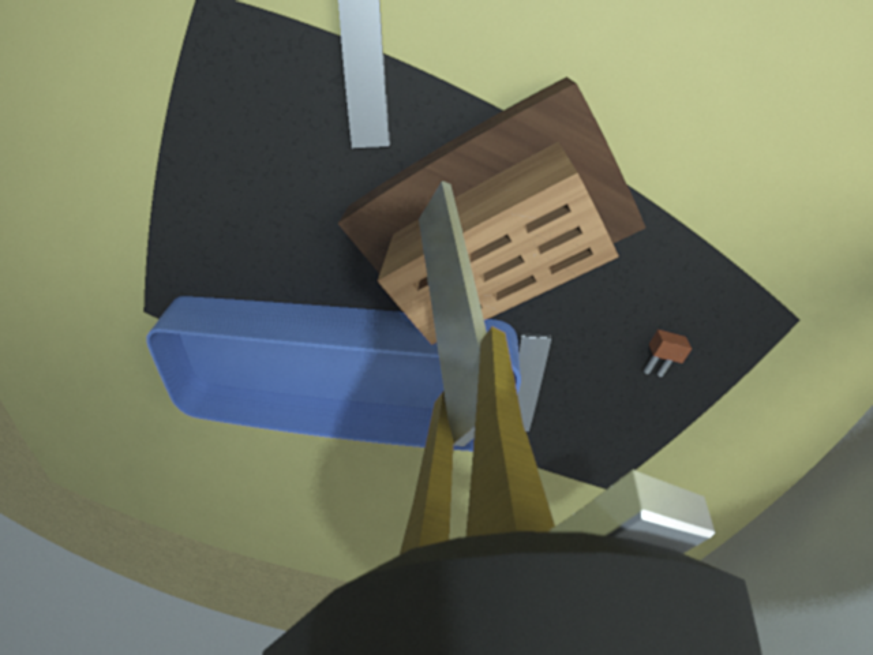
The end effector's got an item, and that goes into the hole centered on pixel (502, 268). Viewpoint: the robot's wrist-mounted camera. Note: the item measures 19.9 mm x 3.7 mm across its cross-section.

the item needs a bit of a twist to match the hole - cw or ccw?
cw

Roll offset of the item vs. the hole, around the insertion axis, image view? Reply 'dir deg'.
ccw 29

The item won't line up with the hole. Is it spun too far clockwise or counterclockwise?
It's spun 29° too far counterclockwise.

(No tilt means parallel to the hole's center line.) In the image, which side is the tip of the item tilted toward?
Left

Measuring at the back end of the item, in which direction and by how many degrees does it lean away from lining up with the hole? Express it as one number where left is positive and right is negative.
-11°

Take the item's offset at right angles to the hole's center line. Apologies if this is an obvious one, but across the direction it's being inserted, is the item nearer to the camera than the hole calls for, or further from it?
nearer

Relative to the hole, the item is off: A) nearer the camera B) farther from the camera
A

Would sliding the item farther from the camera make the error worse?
No

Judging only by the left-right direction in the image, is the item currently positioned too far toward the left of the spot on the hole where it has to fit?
Yes

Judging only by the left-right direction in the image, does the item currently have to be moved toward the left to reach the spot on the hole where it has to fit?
No

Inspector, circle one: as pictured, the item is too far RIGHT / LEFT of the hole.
Left

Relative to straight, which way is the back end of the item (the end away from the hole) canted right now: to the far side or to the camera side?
Far side

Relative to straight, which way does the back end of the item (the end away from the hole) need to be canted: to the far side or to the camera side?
Camera side
